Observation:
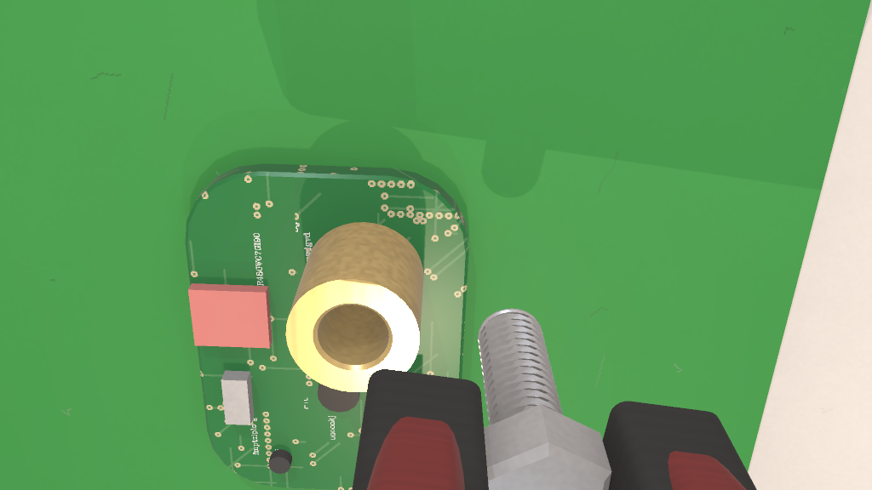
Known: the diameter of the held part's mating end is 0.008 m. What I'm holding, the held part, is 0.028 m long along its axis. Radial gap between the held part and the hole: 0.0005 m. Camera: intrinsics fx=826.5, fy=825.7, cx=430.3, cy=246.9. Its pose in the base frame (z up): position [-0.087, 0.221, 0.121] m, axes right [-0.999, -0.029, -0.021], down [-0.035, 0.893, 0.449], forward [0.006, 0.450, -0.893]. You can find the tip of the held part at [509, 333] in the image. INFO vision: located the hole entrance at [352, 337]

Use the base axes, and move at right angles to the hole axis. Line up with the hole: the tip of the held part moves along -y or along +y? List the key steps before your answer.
Move right ≈ -19.3 mm, along [-1.00, 0.00, 0.00]
Move to the far side ≈ 1.8 mm, along [0.00, 1.00, 0.00]
y: -19.3 × 0.0 + 1.8 × 1.0 = 1.8 mm
Answer: +y
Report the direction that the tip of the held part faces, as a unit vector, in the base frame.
[0.05, -0.05, -1.00]
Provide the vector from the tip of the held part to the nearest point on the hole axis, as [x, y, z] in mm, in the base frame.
[19.3, 1.7, 0.0]
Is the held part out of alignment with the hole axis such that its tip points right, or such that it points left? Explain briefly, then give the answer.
Tip at [509, 333]
20 mm back along its center line: [531, 448]
If it were straight, that would be at [522, 440]
The difference has a component of 10.1 px right
At about 9.87 px/mm, that's 10.1 / 9.87 = 1.0 mm
Its rear end leans asin(1.0 / 20) = 3° that way, so its tip points left
Answer: Left
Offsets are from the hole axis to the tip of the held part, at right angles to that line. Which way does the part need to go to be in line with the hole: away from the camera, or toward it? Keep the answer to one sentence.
It needs to go away from the camera.
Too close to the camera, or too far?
Too close.
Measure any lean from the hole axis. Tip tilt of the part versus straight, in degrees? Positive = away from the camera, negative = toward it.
-3°
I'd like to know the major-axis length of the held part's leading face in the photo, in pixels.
63
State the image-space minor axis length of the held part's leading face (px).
50
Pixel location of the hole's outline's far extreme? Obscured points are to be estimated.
[353, 367]
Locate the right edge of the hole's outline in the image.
[388, 339]
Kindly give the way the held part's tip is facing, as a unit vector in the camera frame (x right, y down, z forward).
[-0.03, -0.49, 0.87]
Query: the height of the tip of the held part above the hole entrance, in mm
0.4
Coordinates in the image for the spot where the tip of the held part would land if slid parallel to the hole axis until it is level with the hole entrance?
[509, 331]
